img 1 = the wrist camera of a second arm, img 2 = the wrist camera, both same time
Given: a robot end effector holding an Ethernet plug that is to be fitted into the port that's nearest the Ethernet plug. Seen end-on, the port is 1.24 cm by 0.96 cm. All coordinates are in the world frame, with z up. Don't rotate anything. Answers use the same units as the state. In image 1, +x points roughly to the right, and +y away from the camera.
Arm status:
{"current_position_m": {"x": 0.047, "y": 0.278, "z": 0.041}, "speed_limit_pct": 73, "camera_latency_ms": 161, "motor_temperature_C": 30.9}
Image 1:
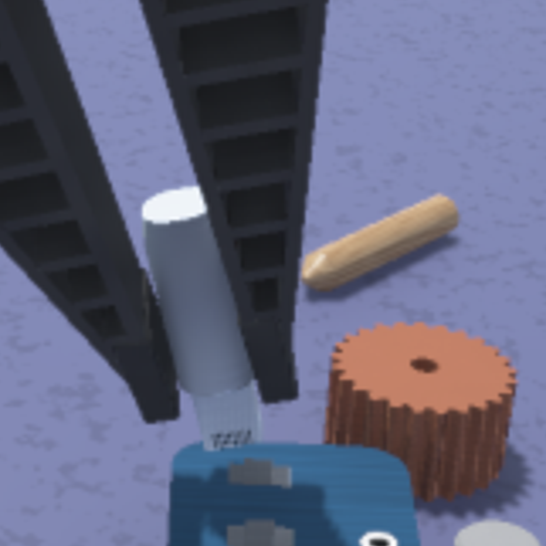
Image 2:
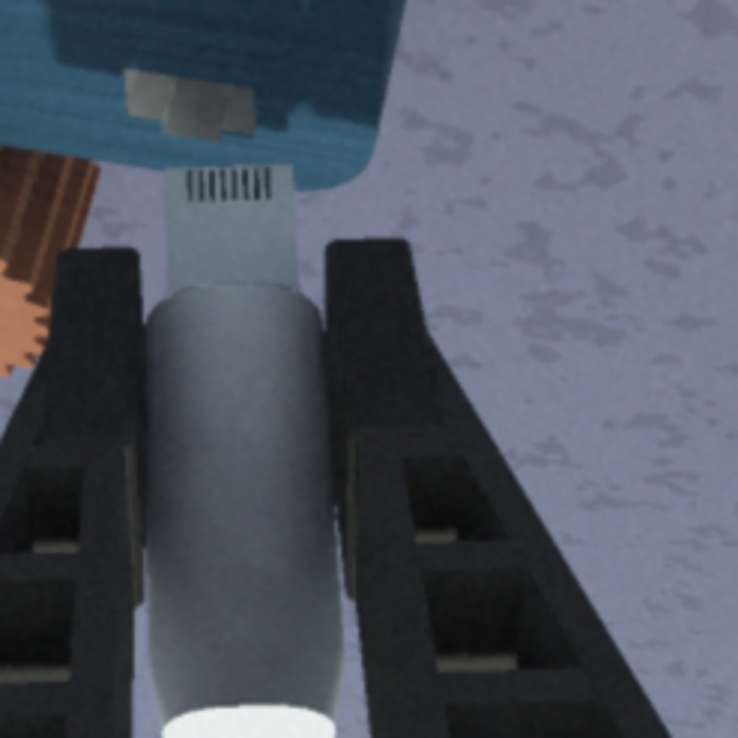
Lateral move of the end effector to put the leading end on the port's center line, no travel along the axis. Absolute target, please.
{"x": 0.052, "y": 0.277, "z": 0.041}
